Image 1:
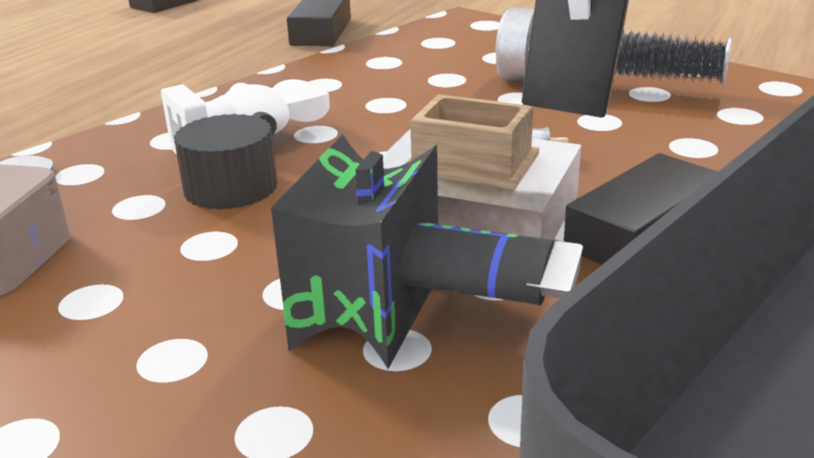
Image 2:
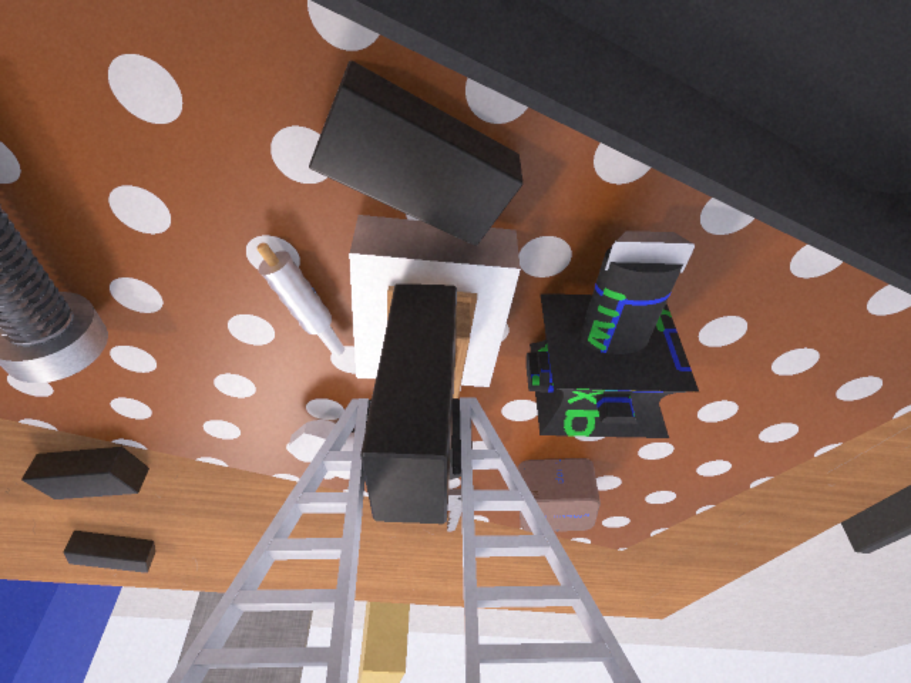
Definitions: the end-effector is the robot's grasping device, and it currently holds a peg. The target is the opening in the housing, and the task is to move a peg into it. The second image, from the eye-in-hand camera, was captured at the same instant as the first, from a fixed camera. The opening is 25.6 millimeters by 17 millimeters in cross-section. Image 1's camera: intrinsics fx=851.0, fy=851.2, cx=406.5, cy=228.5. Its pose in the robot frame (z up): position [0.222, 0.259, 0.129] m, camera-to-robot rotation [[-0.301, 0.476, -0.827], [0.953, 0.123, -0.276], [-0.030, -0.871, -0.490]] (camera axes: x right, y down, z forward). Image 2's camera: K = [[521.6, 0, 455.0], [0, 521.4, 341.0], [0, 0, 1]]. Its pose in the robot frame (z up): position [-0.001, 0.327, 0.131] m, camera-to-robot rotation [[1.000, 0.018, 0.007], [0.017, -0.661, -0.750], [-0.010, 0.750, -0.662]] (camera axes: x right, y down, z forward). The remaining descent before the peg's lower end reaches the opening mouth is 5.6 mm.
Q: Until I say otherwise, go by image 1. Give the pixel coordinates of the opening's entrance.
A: (472, 112)
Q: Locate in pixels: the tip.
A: (565, 103)
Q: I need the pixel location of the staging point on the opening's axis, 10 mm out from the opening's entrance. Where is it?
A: (472, 79)
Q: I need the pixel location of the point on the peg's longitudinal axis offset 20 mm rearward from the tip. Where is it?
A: (577, 33)
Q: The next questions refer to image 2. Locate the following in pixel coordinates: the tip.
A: (426, 320)
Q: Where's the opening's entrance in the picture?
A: (426, 370)
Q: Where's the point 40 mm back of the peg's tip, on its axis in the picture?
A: (411, 454)
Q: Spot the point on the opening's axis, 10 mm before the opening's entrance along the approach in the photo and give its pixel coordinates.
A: (424, 397)
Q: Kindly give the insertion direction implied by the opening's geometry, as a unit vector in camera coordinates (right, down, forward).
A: [0.01, -0.75, 0.66]
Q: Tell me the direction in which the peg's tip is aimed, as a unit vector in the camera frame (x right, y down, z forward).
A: [0.04, -0.68, 0.73]
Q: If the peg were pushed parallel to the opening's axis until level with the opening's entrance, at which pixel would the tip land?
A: (427, 304)
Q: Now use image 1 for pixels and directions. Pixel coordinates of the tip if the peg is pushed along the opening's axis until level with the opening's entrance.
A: (564, 121)
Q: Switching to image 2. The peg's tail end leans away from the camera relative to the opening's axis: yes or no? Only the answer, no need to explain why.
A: No
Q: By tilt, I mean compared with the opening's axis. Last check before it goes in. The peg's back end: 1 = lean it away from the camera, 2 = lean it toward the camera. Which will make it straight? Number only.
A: 1
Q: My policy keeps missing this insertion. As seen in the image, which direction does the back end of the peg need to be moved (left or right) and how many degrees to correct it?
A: Right, 2.0 degrees
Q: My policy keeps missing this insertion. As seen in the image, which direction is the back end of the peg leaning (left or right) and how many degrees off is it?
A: Left, 2.0 degrees
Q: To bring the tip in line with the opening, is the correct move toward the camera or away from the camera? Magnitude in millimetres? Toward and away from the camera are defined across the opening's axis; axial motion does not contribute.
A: Away, 27.2 mm
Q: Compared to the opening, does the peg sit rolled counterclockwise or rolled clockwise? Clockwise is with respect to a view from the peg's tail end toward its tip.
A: Counterclockwise
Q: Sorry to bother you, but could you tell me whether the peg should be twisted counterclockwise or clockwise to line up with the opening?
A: Clockwise
